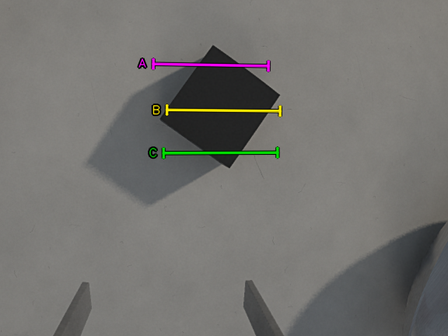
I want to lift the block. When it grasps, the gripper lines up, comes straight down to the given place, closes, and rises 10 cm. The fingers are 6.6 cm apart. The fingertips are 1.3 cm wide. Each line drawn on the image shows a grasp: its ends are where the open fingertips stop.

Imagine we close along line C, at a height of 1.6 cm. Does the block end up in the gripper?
No
